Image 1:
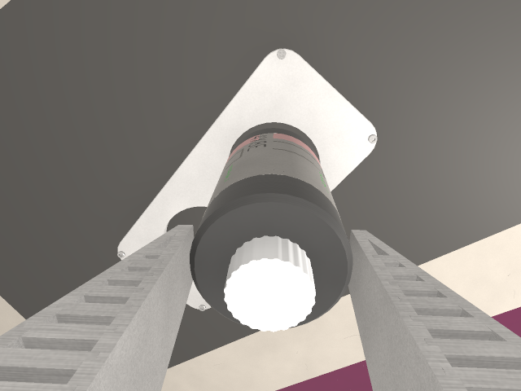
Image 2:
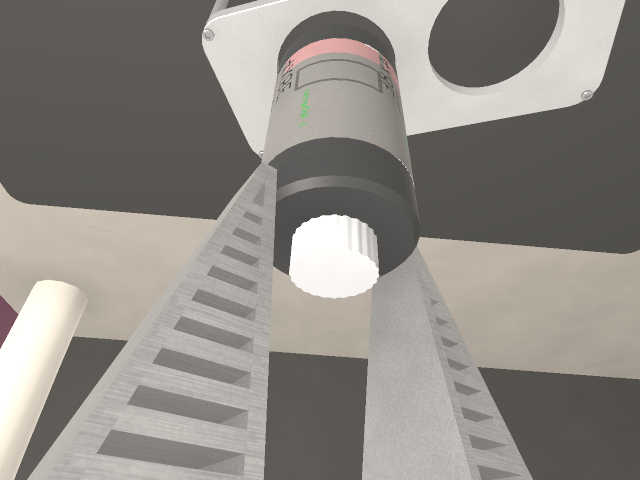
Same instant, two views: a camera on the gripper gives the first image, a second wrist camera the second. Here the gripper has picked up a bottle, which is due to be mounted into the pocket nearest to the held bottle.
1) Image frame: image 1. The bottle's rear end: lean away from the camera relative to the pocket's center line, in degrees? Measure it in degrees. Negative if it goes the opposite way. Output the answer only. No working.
0
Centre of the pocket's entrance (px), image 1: (273, 168)
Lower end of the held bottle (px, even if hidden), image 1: (272, 173)
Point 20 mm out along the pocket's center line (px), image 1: (273, 181)
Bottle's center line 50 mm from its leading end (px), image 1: (271, 213)
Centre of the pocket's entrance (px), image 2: (336, 72)
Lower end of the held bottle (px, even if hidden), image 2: (336, 82)
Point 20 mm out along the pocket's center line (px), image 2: (335, 97)
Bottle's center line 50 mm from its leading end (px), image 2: (335, 156)
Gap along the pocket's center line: 7.9 mm
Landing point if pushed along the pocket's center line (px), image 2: (337, 73)
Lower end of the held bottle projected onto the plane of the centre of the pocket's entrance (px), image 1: (272, 169)
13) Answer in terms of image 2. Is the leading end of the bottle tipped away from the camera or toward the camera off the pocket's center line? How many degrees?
0°
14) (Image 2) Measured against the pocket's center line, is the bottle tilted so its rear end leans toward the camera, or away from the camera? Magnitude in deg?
0°
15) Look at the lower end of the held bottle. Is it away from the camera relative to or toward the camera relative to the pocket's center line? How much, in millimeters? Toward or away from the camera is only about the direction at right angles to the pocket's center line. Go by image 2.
Away, 0.1 mm
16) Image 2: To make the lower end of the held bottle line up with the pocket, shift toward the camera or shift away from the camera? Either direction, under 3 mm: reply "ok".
ok
